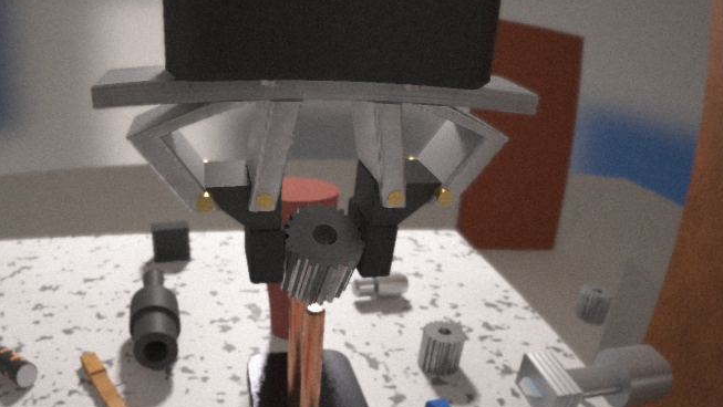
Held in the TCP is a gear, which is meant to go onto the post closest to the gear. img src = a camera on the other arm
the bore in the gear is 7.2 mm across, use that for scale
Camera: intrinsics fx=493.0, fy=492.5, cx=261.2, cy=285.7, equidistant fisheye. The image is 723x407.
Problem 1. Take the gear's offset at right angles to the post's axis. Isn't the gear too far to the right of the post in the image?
No
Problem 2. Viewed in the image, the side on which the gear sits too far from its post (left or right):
Left
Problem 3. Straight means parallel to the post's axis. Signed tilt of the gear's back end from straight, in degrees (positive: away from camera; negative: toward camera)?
-32°
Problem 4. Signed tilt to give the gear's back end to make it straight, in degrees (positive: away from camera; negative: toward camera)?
+32°
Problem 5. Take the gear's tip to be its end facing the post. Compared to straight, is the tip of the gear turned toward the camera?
No
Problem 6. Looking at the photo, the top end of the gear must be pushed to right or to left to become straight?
left
